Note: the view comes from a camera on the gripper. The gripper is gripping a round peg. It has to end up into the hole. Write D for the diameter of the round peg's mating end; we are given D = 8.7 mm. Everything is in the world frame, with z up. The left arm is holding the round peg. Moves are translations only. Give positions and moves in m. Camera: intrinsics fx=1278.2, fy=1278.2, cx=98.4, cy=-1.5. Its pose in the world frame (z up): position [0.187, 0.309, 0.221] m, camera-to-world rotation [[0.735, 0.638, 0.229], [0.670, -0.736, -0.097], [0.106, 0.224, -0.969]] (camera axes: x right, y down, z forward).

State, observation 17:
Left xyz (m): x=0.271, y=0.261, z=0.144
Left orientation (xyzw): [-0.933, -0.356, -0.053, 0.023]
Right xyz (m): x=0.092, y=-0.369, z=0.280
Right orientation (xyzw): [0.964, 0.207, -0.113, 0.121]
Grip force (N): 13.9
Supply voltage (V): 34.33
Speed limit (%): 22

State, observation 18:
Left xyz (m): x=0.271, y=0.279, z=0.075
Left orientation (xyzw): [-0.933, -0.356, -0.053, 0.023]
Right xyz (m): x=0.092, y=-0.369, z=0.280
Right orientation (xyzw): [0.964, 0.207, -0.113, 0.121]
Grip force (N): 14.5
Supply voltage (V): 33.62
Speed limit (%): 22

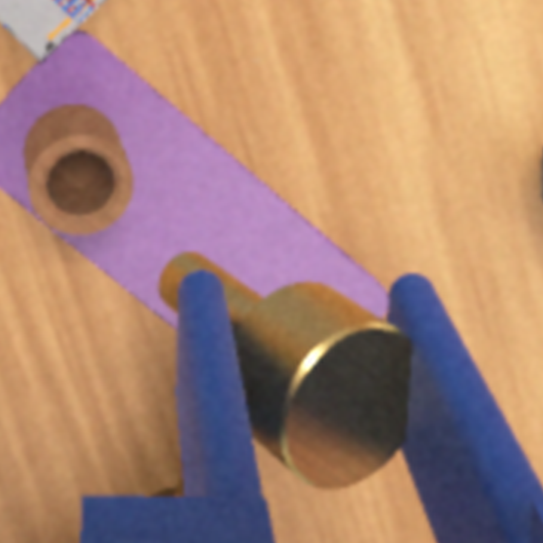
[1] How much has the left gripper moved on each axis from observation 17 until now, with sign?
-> x=0.000, y=0.018, z=-0.069
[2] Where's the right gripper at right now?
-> x=0.092, y=-0.369, z=0.280
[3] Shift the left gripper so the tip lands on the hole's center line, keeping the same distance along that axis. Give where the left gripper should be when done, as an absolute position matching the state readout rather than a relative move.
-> x=0.263, y=0.272, z=0.075
